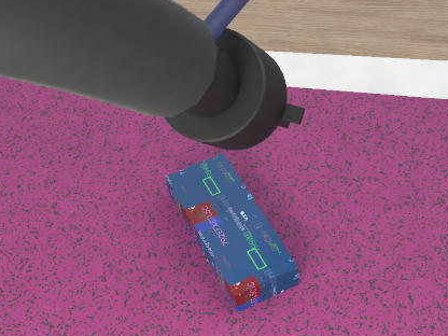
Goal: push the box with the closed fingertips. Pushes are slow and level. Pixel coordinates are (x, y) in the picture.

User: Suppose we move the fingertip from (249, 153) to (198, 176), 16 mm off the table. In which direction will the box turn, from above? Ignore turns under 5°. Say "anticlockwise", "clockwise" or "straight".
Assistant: anticlockwise

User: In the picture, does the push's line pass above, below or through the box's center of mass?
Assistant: Above it

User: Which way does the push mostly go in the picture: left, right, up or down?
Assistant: left
